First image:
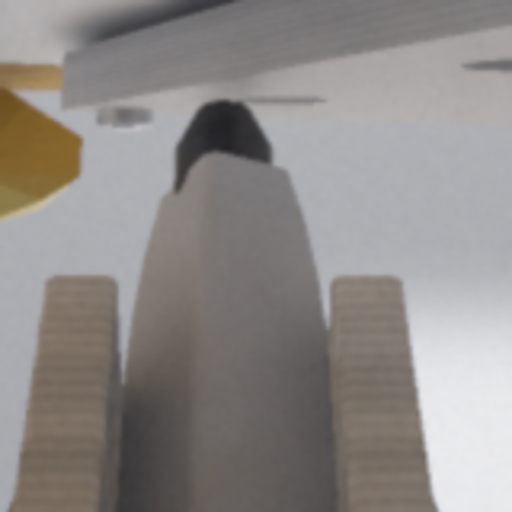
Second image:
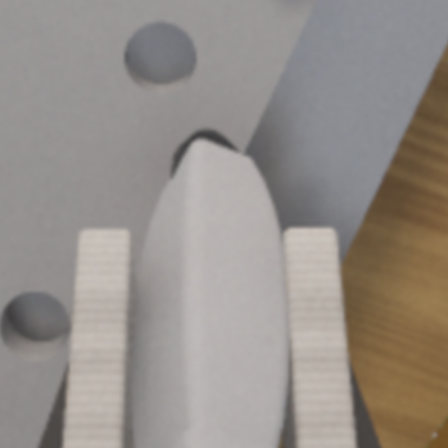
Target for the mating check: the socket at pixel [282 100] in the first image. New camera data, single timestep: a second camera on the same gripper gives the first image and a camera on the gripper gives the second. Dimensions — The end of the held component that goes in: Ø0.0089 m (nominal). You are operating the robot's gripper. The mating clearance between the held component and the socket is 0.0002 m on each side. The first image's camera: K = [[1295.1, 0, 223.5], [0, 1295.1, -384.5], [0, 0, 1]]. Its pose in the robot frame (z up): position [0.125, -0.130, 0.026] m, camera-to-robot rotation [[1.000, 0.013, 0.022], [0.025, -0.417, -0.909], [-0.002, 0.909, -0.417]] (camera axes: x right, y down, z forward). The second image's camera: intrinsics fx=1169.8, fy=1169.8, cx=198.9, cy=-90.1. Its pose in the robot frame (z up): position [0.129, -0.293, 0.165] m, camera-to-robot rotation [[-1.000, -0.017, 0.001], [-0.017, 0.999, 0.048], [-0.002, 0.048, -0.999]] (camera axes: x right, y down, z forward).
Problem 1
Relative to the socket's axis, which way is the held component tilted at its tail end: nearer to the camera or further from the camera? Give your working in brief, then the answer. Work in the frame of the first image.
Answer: If it were straight, the held component would be seen about 86° from end-on
It's seen about 62° from end-on
Its tail end leans 86 - 62 = 24° nearer to the camera, so its tip points further from the camera
Final answer: nearer
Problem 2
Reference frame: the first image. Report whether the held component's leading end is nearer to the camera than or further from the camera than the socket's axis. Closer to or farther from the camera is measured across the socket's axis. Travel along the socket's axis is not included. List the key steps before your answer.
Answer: Tip at (224, 114), socket at (282, 100)
Gap along the axis ≈ 2.0 mm
Pushed straight in, it lands at (224, 91)
Its miss has a component of 9.2 px nearer to the camera
Scale that way ≈ 0.84 px/mm
Offset = 9.2 / 0.84 = 11.0 mm
Final answer: nearer
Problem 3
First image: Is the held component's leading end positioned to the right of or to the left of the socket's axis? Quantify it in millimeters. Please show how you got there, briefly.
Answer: Tip at (224, 114), socket at (282, 100)
Gap along the axis ≈ 2.0 mm
Pushed straight in, it lands at (224, 91)
Its miss has a component of 58.5 px to the left
Scale that way ≈ 10.46 px/mm
Offset = 58.5 / 10.46 = 5.6 mm
Final answer: 5.6 mm left
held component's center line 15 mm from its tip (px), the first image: (224, 286)
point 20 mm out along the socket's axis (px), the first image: (286, 329)
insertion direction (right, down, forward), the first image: [0.00, -0.91, 0.42]
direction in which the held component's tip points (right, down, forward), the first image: [0.00, -0.65, 0.76]
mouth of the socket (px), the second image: (160, 57)
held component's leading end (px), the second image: (206, 145)
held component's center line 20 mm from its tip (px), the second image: (207, 259)
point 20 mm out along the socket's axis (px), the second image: (154, 89)
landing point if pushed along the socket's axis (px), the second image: (206, 141)
